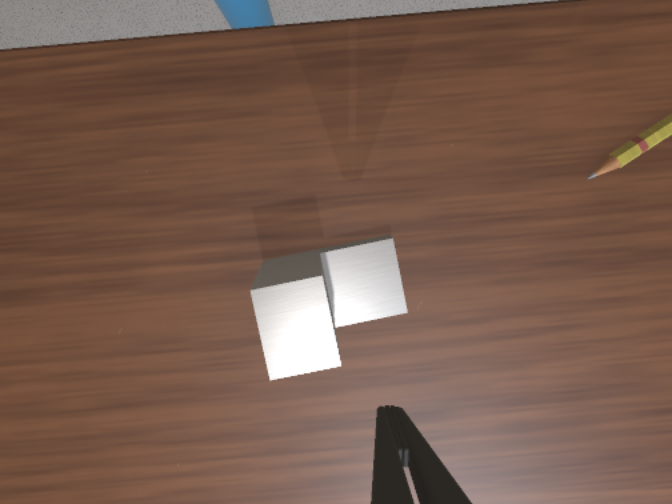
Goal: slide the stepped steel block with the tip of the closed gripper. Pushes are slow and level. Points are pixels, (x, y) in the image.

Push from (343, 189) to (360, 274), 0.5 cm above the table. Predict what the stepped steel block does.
It slides, and turns clockwise by about 25° (seen from above).

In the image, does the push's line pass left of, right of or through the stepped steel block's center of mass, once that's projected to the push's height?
Right of it

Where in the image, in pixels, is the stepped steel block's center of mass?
(311, 301)
